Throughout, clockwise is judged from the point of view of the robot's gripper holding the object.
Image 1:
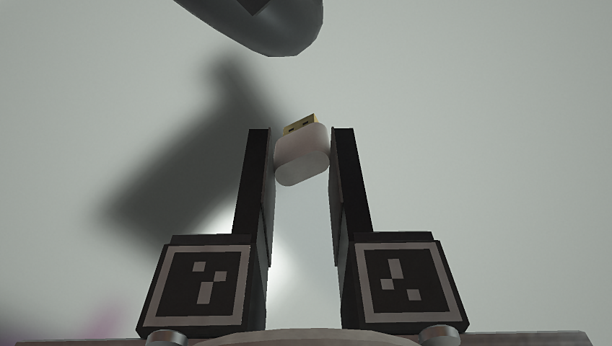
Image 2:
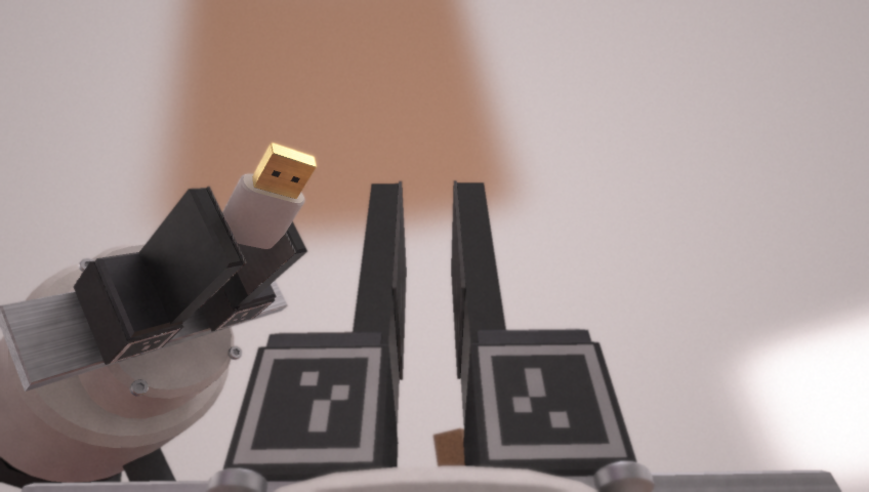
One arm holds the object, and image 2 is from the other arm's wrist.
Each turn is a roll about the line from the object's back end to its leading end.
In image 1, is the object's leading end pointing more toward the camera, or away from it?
away
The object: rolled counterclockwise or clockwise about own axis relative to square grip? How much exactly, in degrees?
counterclockwise, 27°
